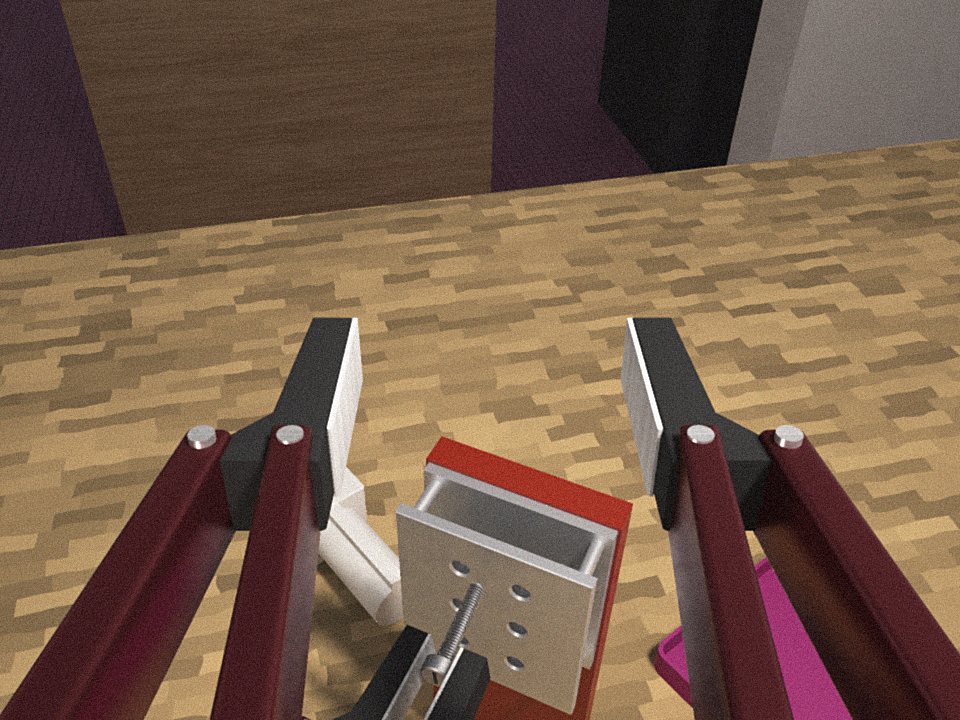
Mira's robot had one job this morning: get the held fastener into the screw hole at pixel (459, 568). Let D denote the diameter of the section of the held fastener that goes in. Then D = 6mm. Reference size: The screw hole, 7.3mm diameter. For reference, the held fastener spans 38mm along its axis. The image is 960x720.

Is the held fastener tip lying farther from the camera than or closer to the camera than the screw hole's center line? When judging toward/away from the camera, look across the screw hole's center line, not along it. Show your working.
Tip at (477, 587), screw hole at (459, 568)
Gap along the axis ≈ 7.5 mm
Pushed straight in, it lands at (485, 571)
Its miss has a component of 10.9 px closer to the camera
Scale that way ≈ 1.45 px/mm
Offset = 10.9 / 1.45 = 7.5 mm
Answer: closer
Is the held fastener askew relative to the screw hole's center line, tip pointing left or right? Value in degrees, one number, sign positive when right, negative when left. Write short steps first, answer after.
Tip at (477, 587)
30 mm back along its center line: (444, 658)
If it were straight, that would be at (440, 654)
The difference has a component of 5.4 px right
At about 2.96 px/mm, that's 5.4 / 2.96 = 1.8 mm
Its back end leans asin(1.8 / 30) = 3° that way, so its tip points left
Answer: -3
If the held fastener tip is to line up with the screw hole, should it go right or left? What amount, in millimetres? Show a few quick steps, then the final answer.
Tip at (477, 587), screw hole at (459, 568)
Gap along the axis ≈ 7.5 mm
Pushed straight in, it lands at (485, 571)
Its miss has a component of 24.2 px right
Scale that way ≈ 2.69 px/mm
Offset = 24.2 / 2.69 = 9.0 mm
Answer: left, 9.0 mm
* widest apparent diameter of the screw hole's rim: 19 px
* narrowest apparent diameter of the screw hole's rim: 10 px
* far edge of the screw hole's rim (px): (457, 573)
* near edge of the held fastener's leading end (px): (479, 583)
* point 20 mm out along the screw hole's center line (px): (435, 610)
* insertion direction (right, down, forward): [0.42, -0.59, 0.69]
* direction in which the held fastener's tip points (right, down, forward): [0.37, -0.63, 0.68]
